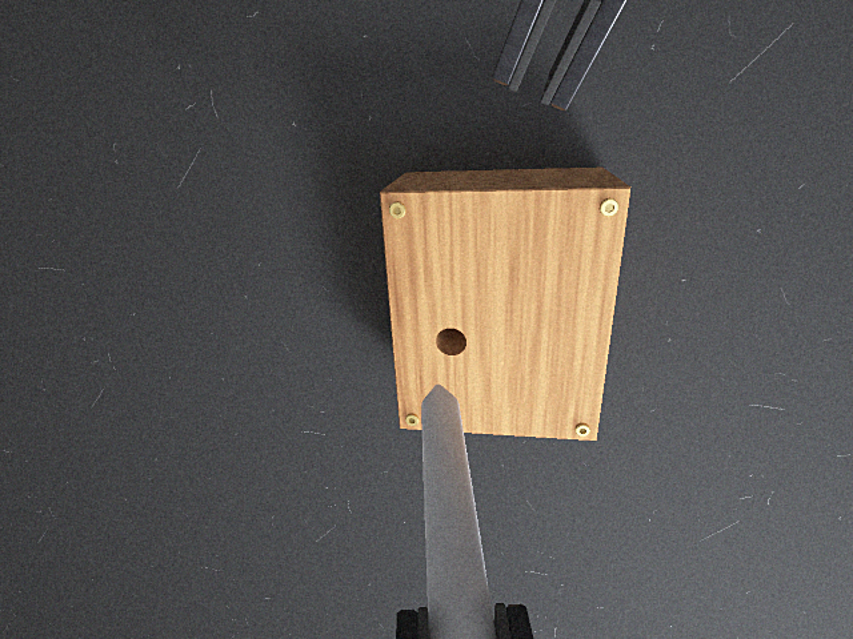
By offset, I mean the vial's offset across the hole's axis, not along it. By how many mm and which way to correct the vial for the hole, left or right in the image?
0.7 mm right

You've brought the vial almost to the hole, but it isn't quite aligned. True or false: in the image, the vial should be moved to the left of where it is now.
False

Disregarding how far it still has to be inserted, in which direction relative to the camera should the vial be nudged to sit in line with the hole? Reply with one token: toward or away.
away

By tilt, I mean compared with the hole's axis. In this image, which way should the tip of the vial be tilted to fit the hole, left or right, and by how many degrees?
Right, 10 degrees

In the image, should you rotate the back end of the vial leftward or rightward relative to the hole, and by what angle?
Leftward, 10°

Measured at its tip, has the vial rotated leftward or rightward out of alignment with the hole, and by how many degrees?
Leftward, 10°
